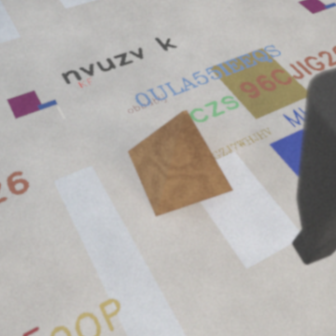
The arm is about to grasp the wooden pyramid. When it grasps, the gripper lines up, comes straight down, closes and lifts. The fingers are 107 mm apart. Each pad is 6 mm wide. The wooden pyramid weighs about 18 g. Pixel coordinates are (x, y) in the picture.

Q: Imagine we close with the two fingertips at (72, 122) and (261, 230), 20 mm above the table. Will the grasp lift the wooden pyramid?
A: No
